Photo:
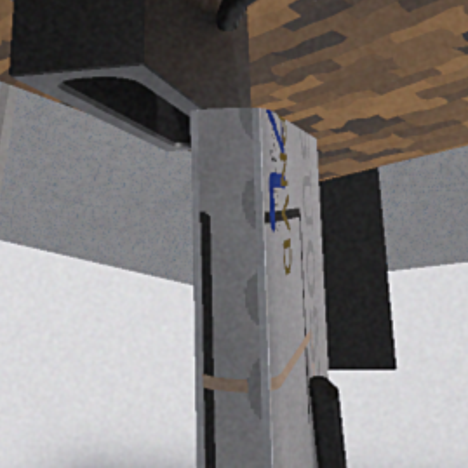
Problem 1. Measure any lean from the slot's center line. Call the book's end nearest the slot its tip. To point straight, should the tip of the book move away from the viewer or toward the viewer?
away

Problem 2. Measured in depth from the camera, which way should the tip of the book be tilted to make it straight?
Away from the camera

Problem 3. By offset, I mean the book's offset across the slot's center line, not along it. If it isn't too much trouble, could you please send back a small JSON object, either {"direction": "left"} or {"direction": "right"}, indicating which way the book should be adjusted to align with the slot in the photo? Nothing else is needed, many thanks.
{"direction": "left"}

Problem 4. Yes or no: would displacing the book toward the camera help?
No

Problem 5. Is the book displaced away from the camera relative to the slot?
No
